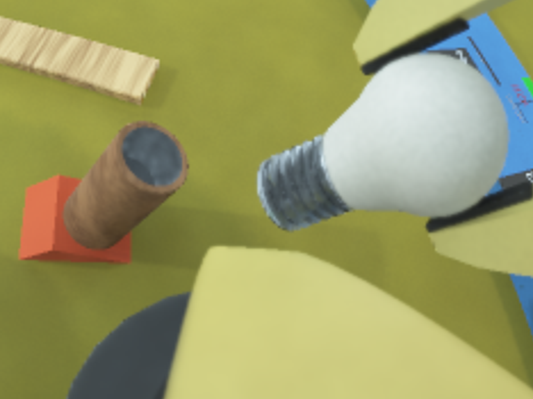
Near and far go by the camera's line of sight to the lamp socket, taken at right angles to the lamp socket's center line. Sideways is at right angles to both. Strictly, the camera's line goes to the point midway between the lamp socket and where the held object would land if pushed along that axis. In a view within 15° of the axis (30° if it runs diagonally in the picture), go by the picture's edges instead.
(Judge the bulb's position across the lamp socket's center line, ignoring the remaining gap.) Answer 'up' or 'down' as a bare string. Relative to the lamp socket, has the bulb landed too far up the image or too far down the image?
down
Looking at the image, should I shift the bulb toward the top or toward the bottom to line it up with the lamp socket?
Shift it toward the top of the image.
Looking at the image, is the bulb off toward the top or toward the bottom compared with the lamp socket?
It's off toward the bottom of the image.
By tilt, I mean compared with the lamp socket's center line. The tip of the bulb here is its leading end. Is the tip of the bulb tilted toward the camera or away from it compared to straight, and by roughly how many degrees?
Toward the camera, 9°
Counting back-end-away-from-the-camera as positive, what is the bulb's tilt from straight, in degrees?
9 degrees
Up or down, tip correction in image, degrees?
Down 12°
